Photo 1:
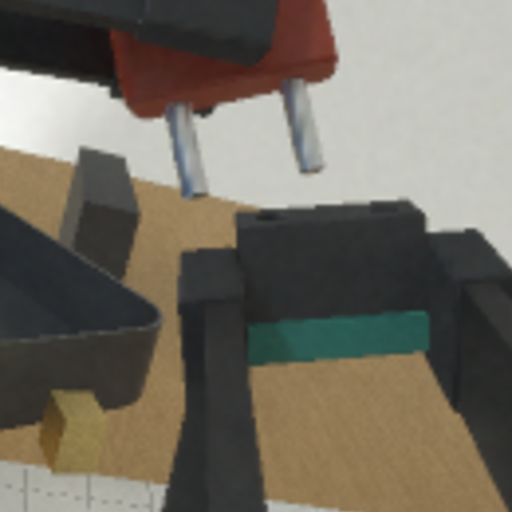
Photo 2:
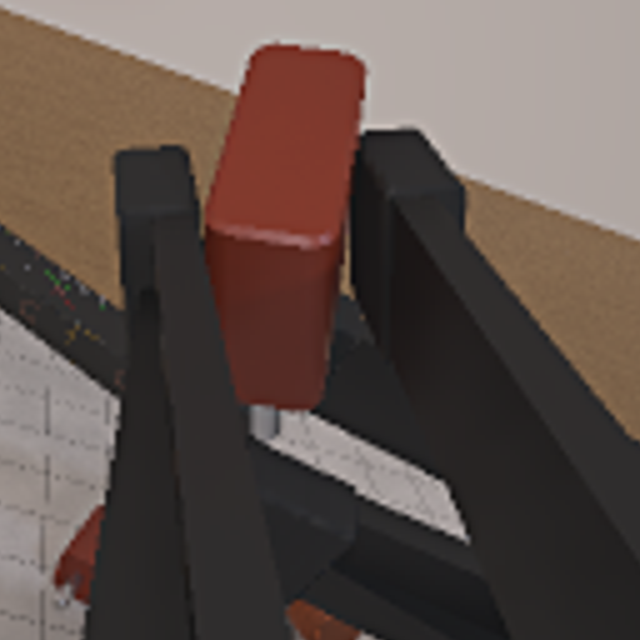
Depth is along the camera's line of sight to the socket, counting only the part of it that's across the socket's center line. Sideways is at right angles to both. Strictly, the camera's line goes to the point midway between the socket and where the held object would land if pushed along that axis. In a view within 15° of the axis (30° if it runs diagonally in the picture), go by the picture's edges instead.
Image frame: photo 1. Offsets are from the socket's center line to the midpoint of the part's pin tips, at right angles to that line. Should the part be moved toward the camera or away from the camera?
away from the camera

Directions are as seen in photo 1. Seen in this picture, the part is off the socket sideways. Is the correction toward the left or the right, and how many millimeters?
Toward the right, 12 mm

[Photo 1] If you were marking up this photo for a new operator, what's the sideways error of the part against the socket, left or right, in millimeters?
Left, 12 mm

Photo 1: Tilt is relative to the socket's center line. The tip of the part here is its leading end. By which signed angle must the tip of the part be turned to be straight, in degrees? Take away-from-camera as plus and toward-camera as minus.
+17°

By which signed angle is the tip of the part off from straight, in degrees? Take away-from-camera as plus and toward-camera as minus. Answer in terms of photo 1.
-17°

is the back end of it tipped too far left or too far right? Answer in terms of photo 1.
left

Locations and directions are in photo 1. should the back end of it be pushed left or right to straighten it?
right
